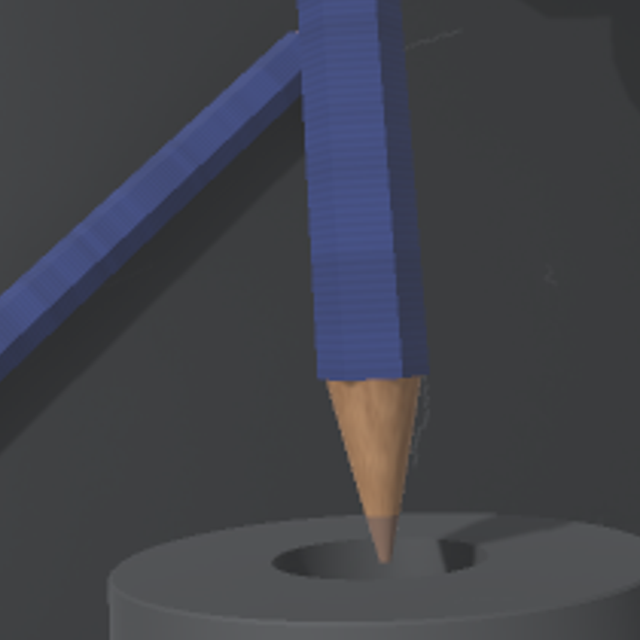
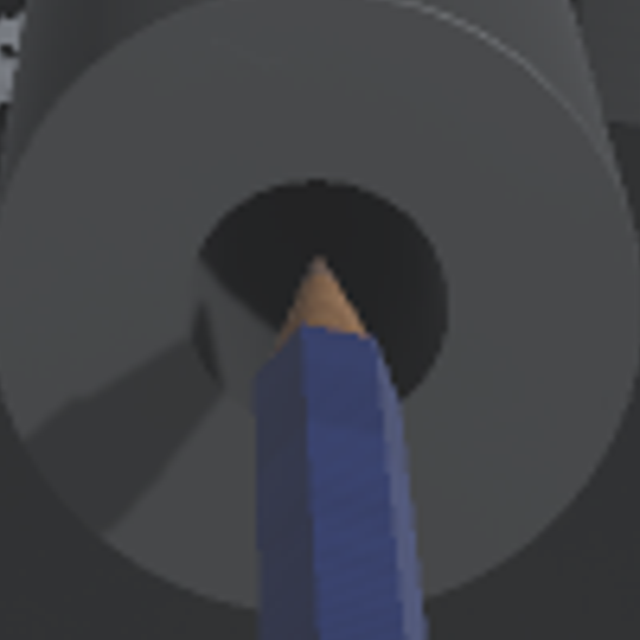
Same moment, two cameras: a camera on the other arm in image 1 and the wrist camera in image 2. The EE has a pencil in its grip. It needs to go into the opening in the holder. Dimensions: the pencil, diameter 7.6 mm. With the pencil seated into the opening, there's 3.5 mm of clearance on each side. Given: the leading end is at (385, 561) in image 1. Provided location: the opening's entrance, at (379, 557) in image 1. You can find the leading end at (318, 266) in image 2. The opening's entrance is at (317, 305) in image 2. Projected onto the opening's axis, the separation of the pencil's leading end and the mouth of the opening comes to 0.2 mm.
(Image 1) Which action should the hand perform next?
It's lined up and straight, so slide it straight in.
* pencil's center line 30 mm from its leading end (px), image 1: (355, 105)
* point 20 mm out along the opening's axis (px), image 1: (360, 251)
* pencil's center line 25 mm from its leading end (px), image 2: (338, 567)
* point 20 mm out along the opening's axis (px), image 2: (332, 543)
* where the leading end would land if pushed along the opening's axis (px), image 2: (318, 264)
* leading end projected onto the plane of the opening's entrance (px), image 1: (385, 563)
